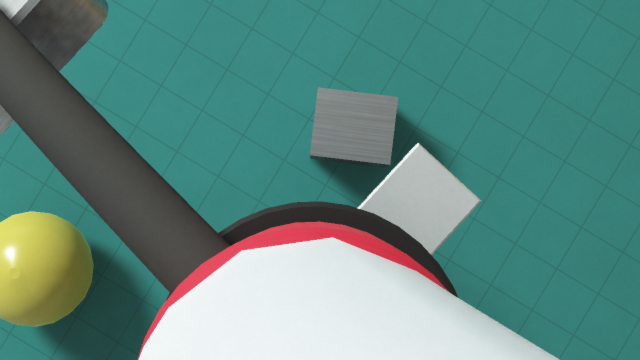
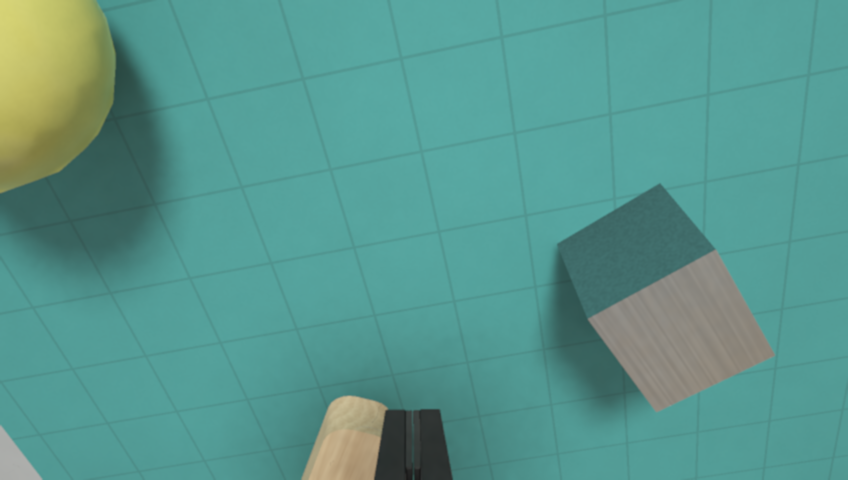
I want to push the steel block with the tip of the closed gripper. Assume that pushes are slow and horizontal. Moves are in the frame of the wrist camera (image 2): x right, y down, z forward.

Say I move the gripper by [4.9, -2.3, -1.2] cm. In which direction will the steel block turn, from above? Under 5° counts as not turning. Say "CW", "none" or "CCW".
none
